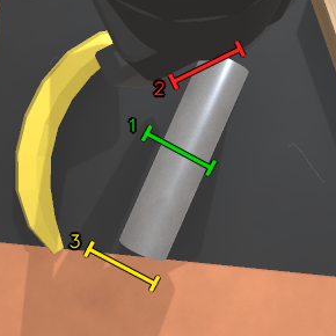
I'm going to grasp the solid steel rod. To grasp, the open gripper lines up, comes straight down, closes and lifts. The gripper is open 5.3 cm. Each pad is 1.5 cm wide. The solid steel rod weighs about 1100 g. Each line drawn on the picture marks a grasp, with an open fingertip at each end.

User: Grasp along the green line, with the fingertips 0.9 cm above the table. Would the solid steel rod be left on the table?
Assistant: No.
